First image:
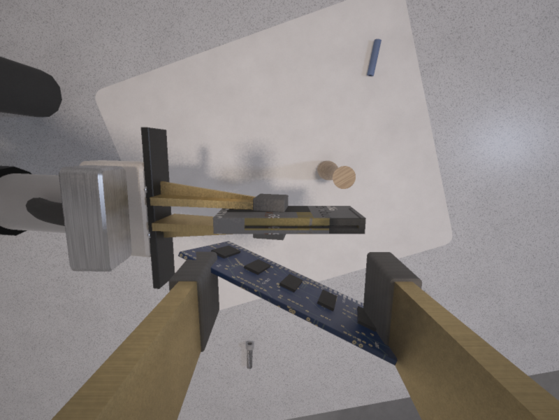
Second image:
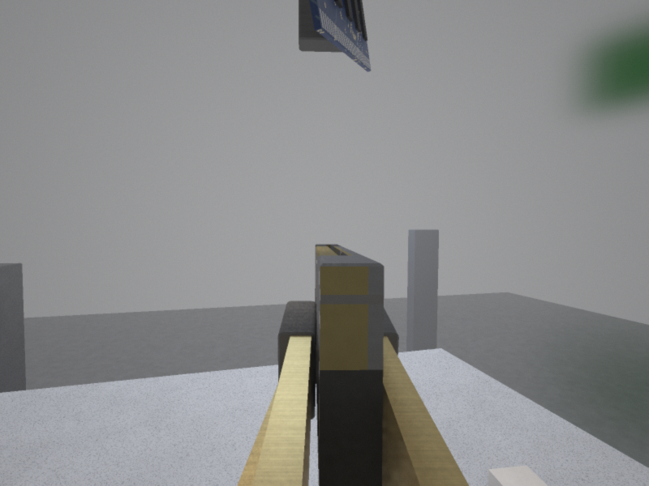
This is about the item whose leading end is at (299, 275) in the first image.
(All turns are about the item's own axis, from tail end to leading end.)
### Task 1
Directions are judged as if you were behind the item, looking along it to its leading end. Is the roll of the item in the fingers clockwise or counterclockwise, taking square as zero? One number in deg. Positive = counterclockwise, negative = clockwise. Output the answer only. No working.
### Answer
-22
